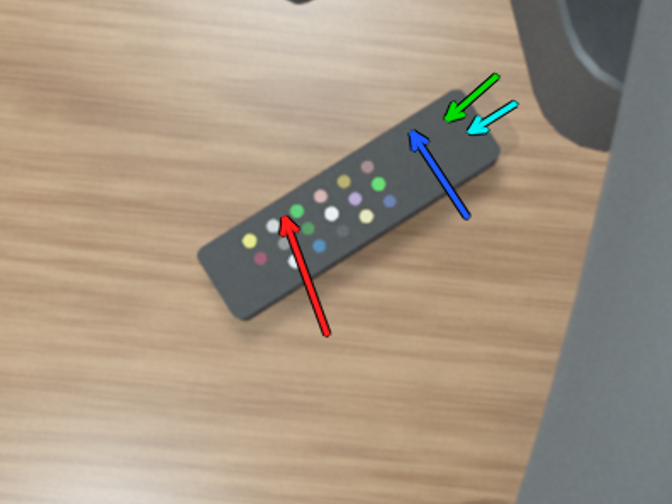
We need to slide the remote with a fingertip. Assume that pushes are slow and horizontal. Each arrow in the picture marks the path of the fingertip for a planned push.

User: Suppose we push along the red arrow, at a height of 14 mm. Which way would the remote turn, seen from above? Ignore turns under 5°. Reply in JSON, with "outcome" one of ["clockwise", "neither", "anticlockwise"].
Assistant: {"outcome": "clockwise"}
